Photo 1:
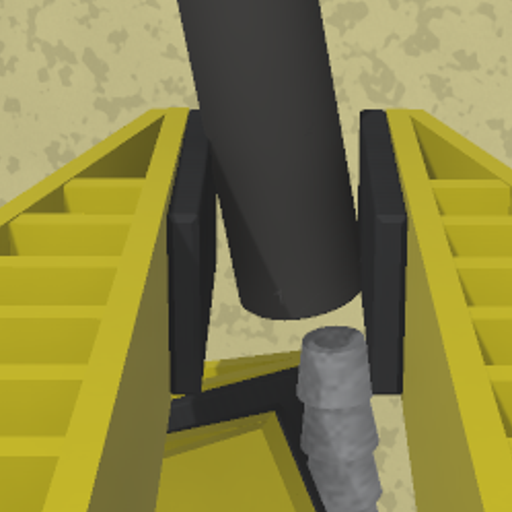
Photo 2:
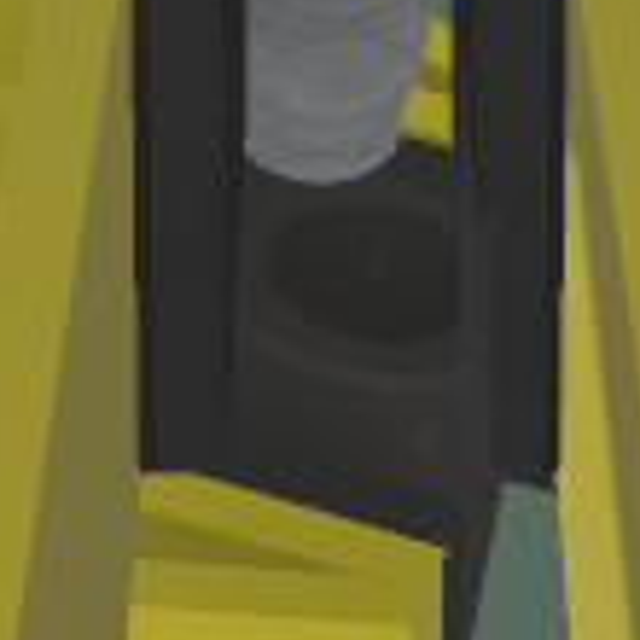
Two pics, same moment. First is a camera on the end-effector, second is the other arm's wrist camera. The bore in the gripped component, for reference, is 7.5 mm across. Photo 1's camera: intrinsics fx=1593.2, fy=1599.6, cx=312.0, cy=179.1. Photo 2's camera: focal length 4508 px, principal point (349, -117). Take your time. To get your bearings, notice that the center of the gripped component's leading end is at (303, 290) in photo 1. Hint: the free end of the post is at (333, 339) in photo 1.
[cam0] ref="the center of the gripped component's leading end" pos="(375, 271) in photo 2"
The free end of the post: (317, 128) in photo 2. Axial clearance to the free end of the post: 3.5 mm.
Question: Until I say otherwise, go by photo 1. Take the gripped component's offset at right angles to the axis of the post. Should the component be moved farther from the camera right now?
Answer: No
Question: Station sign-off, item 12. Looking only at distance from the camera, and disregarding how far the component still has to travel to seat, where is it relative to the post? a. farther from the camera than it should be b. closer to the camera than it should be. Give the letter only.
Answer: a
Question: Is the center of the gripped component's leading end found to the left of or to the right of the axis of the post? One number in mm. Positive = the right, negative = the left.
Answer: -2.3
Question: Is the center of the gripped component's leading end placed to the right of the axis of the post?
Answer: No
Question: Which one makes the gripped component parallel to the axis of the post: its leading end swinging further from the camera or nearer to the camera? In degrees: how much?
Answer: Nearer, 3 degrees
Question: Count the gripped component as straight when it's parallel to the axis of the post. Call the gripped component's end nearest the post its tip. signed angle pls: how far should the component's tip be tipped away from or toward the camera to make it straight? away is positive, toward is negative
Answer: -3°
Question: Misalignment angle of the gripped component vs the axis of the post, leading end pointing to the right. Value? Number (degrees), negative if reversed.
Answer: +6
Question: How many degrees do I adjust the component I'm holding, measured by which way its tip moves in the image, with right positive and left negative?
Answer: -6°
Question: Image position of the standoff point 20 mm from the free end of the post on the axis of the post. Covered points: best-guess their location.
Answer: (319, 123)
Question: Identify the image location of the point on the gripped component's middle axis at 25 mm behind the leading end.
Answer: (252, 24)
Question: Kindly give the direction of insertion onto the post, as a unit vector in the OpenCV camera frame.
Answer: [0.06, 0.94, 0.35]
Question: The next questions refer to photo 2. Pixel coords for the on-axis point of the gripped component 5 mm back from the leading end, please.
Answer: (355, 383)
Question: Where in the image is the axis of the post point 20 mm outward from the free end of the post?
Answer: (286, 533)
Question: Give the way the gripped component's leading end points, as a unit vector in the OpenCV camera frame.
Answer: [0.14, -0.83, -0.55]
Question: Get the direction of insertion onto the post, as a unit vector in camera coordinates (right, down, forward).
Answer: [0.06, -0.78, -0.62]
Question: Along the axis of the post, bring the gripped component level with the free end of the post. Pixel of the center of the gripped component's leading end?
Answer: (382, 195)
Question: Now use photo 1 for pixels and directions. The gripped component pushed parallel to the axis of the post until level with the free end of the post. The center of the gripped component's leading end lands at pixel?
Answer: (306, 325)
